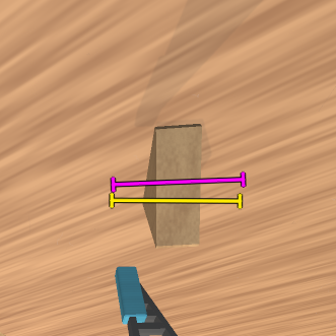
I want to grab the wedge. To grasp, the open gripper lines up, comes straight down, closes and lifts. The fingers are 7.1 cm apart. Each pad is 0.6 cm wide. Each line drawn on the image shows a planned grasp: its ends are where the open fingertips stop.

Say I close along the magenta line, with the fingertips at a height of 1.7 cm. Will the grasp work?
Yes
